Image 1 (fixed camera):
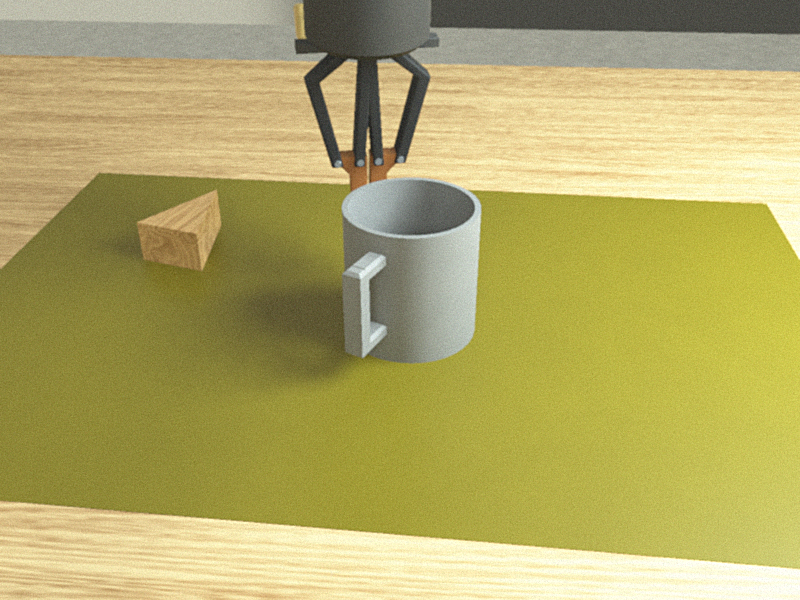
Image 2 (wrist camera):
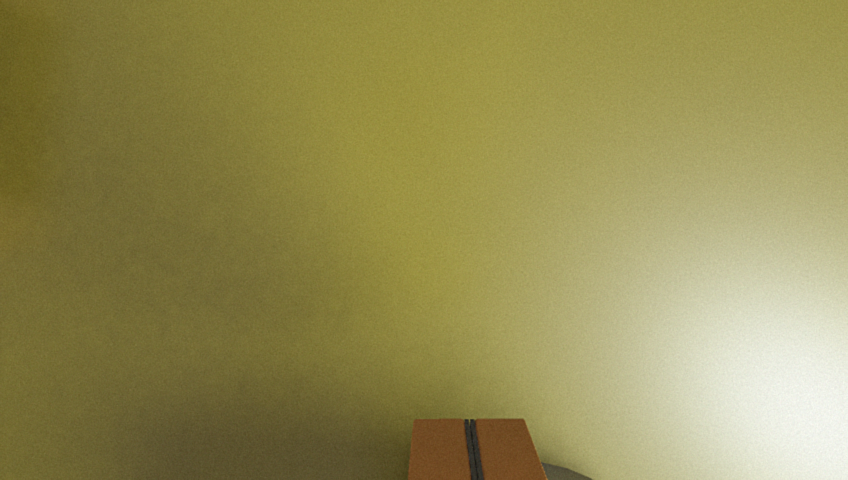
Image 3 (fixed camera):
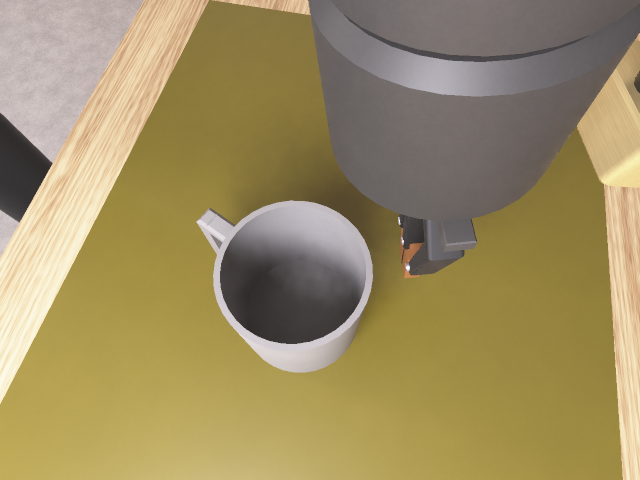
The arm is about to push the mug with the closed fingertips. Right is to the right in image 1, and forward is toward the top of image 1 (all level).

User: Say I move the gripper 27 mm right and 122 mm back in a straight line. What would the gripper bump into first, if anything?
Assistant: The mug
